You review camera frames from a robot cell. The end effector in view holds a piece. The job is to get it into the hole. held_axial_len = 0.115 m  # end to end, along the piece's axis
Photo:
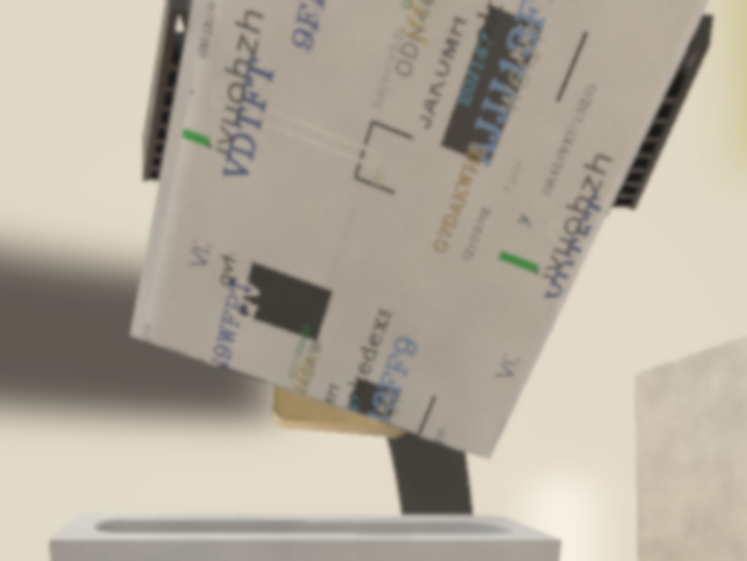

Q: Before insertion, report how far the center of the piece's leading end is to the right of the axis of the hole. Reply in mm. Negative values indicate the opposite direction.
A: -0.5
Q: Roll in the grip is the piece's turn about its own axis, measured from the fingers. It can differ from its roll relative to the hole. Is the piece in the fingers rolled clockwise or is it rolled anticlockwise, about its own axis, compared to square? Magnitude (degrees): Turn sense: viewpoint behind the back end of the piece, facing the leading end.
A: clockwise, 4 degrees
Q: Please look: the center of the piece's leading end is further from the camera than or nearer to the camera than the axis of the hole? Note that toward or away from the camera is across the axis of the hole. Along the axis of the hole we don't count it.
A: further
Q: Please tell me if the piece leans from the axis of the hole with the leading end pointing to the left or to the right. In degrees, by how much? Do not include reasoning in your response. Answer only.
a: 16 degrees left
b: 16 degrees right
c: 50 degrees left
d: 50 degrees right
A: a
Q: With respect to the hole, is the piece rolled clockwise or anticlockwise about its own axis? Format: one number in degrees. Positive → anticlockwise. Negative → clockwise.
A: -11
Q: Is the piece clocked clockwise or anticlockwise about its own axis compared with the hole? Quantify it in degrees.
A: clockwise, 11 degrees
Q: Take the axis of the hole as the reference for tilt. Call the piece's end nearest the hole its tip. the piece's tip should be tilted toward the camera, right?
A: yes
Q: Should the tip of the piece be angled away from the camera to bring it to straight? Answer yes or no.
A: no
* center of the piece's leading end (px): [319, 393]
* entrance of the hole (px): [316, 525]
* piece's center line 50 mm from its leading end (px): [397, 161]
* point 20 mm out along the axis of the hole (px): [320, 429]
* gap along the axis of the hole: 27.7 mm
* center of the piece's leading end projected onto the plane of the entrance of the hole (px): [315, 510]
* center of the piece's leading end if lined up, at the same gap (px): [322, 391]
